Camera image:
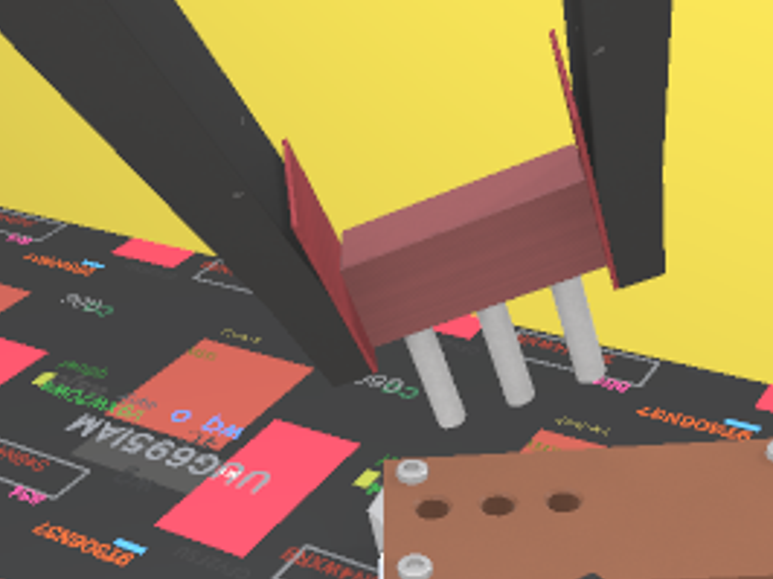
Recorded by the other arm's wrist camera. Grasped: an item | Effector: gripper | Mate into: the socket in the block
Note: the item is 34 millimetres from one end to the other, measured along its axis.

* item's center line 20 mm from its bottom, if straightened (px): (523, 283)
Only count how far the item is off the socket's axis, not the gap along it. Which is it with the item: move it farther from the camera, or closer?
Move it farther from the camera, 2 mm.
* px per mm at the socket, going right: 5.5
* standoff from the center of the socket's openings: 23 mm
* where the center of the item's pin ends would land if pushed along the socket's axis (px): (518, 510)
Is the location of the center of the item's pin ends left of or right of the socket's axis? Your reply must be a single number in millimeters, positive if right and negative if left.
+4
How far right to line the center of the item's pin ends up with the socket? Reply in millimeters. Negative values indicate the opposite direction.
-4
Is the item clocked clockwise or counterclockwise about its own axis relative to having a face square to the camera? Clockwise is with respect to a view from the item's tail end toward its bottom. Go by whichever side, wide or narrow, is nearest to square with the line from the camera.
clockwise
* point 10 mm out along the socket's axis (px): (498, 457)
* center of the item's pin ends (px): (520, 397)
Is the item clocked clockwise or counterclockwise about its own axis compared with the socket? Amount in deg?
0°
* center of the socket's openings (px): (497, 503)
